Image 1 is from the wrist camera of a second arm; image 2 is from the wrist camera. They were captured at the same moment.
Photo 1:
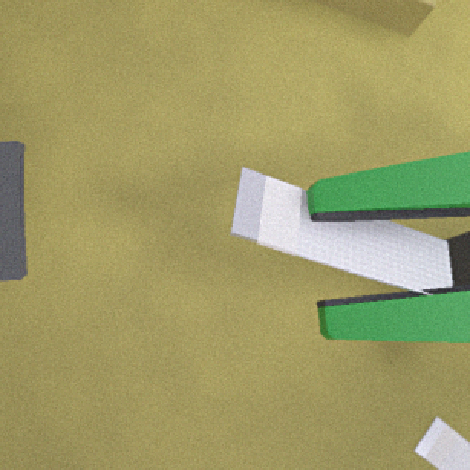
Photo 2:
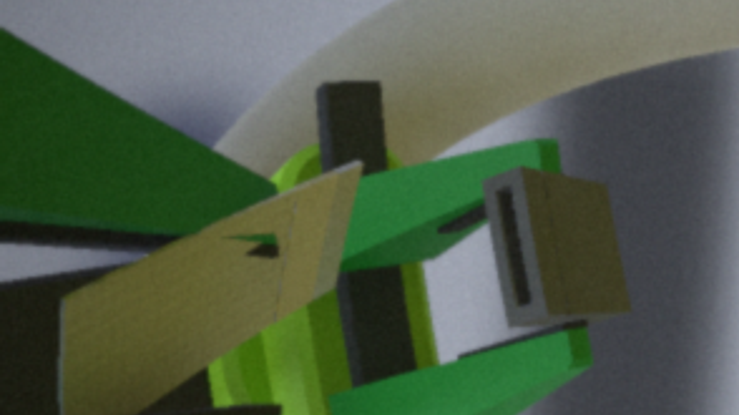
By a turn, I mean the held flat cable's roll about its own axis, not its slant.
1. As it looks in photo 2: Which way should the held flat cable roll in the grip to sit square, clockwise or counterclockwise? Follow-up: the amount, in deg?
Counterclockwise, 29 degrees
